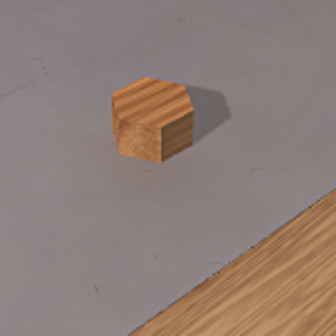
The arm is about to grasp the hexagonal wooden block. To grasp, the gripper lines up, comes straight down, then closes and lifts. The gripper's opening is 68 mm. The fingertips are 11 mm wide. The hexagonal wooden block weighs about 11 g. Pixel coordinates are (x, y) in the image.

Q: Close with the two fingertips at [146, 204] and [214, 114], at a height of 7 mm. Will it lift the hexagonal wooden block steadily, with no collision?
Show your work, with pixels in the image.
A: Way in: clear.
The fingers overlap it by 12 mm from their tips.
They only catch its edge, so the first finger pushes it aside.
Answer: No
